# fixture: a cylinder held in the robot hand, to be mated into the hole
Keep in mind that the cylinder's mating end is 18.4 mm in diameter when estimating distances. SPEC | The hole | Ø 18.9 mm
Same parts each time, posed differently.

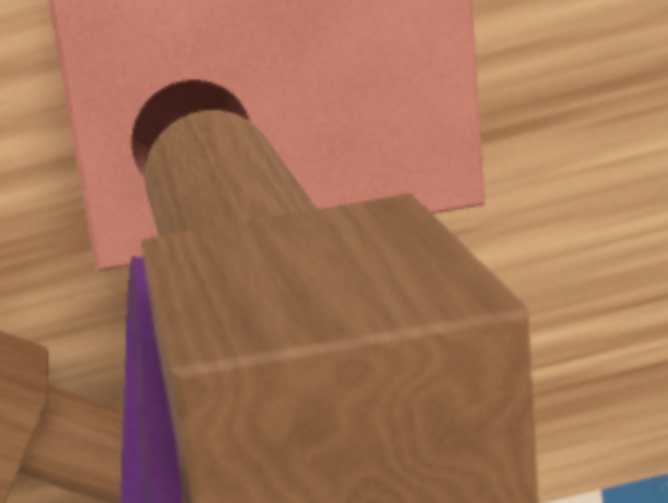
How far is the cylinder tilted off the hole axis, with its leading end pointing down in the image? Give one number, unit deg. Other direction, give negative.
0
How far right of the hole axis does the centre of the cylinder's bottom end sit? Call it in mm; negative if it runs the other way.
0
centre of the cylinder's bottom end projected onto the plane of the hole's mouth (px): [193, 139]
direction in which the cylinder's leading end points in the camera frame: [-0.06, -0.34, 0.94]
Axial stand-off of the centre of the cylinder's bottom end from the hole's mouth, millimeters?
Can't tell exactly when looking along the axis: about 15 to 36 mm. A look from the side would settle it.

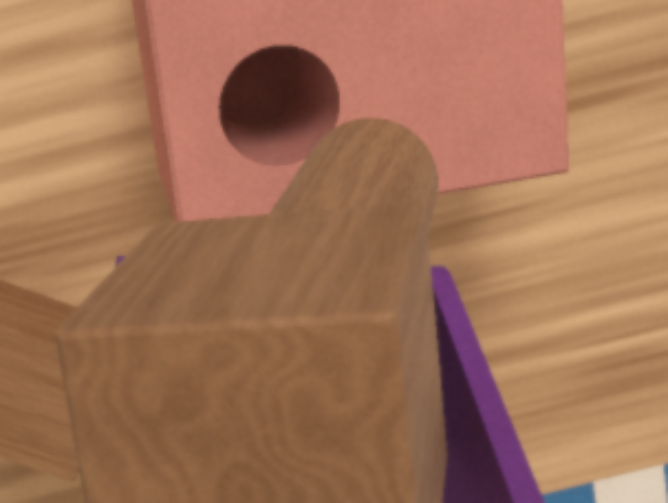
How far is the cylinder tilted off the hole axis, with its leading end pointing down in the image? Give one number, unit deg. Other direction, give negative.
1
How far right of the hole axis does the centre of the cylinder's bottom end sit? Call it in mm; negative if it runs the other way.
9
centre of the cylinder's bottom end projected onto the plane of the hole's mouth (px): [334, 141]
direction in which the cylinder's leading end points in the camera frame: [0.27, -0.32, 0.91]
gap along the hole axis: 24 mm
